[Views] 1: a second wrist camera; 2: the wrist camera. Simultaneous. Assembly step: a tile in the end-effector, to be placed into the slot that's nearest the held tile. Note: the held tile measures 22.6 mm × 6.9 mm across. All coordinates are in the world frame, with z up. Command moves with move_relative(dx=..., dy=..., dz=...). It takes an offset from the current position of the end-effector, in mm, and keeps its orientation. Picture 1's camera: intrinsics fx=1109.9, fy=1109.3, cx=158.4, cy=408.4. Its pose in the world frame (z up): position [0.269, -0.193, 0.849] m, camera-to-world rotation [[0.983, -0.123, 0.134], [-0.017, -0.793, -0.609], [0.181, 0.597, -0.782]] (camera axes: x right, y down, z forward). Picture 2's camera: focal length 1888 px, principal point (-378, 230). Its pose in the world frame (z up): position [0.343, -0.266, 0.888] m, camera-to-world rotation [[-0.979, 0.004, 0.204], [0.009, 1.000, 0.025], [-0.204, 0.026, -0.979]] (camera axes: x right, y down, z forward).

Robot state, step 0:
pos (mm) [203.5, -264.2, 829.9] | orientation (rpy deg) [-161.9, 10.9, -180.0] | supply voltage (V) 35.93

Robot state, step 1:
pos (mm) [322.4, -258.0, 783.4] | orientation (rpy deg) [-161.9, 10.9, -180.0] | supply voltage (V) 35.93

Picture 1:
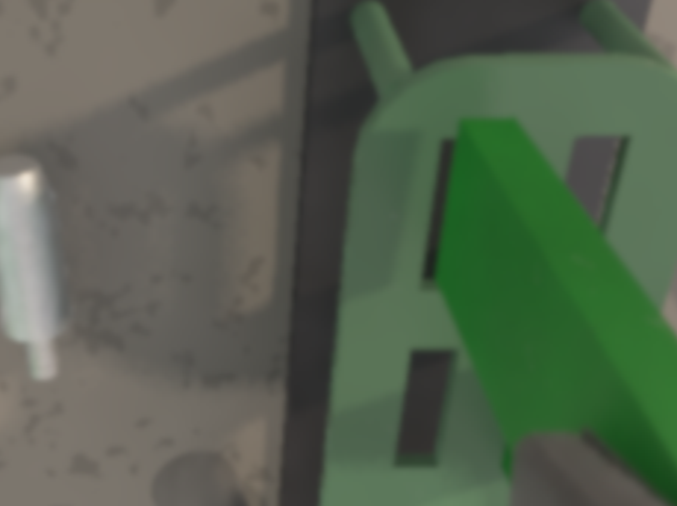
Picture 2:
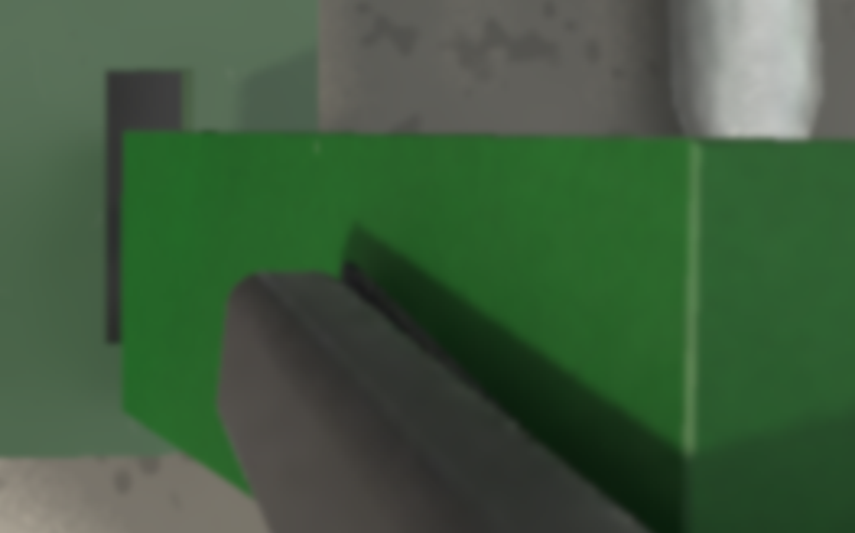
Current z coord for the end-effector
783.4

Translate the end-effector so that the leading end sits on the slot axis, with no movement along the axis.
move_relative(dx=-0.2, dy=-5.1, dz=0.0)

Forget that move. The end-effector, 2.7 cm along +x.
move_relative(dx=27.0, dy=0.0, dz=0.0)
